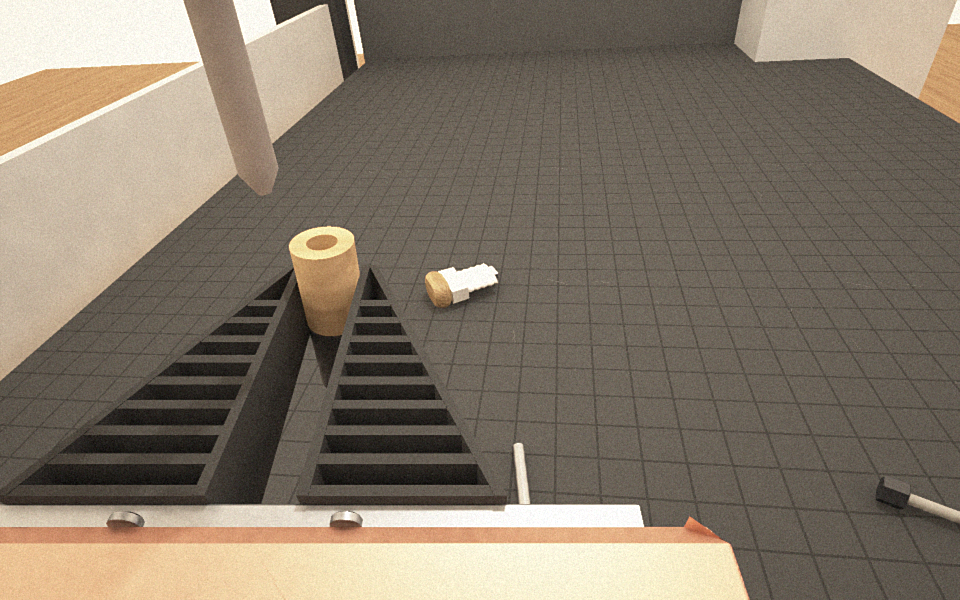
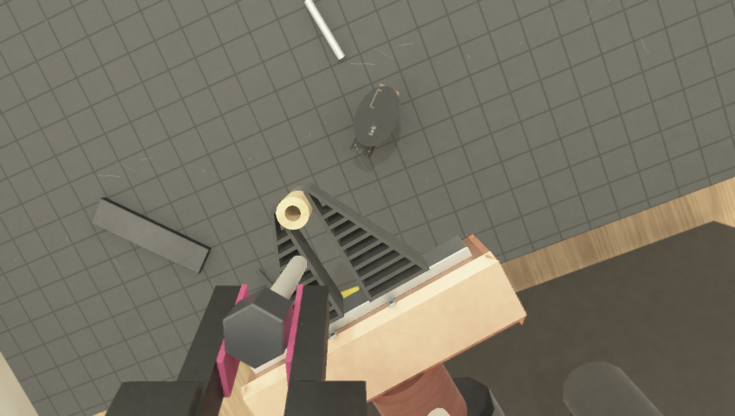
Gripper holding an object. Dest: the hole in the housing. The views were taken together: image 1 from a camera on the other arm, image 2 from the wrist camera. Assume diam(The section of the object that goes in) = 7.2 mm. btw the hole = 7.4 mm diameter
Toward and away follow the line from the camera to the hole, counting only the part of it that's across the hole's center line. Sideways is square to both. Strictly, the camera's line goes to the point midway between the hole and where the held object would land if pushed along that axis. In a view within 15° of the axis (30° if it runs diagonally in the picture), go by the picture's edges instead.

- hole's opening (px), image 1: (321, 242)
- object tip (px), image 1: (264, 192)
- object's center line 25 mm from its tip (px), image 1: (223, 49)
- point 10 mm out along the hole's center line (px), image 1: (314, 204)
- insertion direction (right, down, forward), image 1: [0.00, 0.80, 0.60]
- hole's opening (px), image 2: (292, 213)
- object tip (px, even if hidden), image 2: (300, 261)
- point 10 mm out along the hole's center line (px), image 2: (289, 217)
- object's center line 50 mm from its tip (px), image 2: (272, 306)
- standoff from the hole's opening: 21.1 mm
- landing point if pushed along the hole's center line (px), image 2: (305, 248)
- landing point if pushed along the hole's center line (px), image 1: (288, 283)
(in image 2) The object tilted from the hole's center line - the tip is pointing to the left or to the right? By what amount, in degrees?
right, 3 degrees
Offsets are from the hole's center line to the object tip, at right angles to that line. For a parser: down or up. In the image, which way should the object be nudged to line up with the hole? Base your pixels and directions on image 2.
up
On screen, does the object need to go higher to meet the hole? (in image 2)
Yes
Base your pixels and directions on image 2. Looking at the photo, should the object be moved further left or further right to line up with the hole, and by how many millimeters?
Further left, 5.7 mm
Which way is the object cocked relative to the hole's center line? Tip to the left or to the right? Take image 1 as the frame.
right
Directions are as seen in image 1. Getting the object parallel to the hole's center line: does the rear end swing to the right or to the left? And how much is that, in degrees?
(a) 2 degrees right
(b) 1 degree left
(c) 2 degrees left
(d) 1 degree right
a
